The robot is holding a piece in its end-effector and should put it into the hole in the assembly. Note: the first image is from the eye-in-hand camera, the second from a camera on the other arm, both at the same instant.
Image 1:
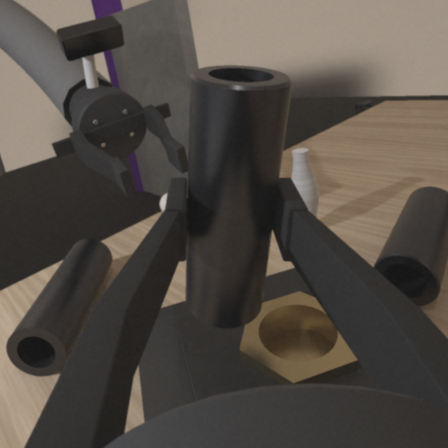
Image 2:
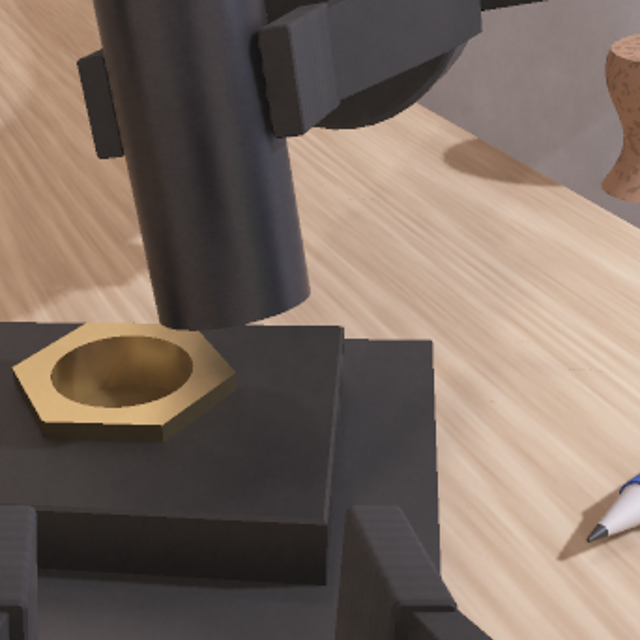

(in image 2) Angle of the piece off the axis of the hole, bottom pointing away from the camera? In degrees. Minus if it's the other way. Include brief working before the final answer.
If it were straight, the piece would be seen about 63° from end-on
It's seen about 75° from end-on
Its top leans 75 - 63 = 12° away from the camera, so its bottom points toward the camera
Final answer: -12
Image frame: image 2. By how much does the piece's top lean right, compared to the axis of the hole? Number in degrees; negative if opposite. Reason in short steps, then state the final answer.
Bottom at (233,304)
50 mm back along its center line: (197,108)
If it were straight, that would be at (226,113)
The difference has a component of 27.1 px left
At about 4.22 px/mm, that's 27.1 / 4.22 = 6.4 mm
Its top leans asin(6.4 / 50) = 7° that way, so its bottom points right
Final answer: -7
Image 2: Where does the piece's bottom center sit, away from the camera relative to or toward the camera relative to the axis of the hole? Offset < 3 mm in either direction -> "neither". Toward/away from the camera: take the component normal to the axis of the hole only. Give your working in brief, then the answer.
Image 2: bottom at (233,304), hole at (121,370)
Image 1: bottom at (223,297), hole at (297,330)
Let g be the gap along the axis, d the offset away from image 2's camera, and s the offset to the right in image 2
s ≈ 31.2 mm
In image 2 it looks 13.8 mm out along the axis: 0.87 g + 0.49 d - 0.03 s = 13.8
In image 1 it looks 16.5 mm out along the axis: 0.74 g - 0.56 d - 0.37 s = 16.5
Solving: g = 25.9 mm, d = -15.9 mm
Final answer: toward
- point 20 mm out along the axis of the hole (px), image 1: (293,298)
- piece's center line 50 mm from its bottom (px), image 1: (230,214)
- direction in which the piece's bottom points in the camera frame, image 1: [-0.03, 0.91, 0.42]
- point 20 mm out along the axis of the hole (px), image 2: (115,306)
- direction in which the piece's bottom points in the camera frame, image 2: [0.22, 0.91, 0.35]
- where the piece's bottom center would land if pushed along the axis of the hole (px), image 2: (237,390)
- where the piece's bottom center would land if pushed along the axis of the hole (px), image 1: (230,337)
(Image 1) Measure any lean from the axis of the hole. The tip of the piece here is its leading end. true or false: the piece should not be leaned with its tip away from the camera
true
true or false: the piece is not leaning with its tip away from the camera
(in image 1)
false
